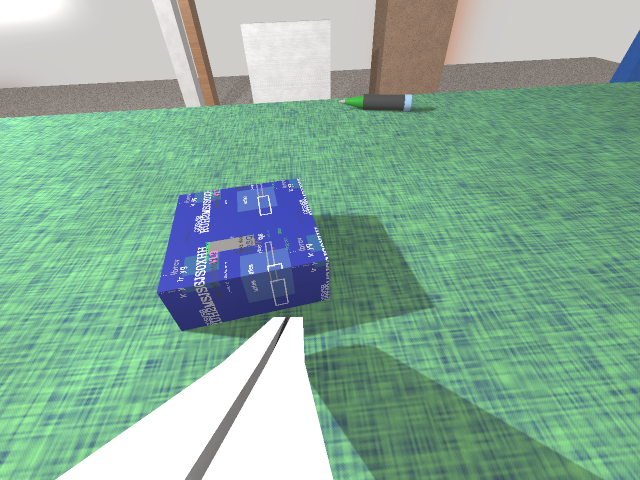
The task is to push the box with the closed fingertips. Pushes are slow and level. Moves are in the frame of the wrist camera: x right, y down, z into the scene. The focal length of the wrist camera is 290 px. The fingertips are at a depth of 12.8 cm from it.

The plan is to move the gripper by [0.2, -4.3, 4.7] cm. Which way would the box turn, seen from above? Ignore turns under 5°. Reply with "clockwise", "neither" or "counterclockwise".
counterclockwise

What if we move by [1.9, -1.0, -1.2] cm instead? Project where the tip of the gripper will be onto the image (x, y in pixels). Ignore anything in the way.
[333, 318]

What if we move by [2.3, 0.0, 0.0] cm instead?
[340, 333]

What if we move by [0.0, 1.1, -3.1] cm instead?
[279, 395]

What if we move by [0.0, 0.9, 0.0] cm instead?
[289, 354]

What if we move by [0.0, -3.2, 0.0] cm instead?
[289, 261]
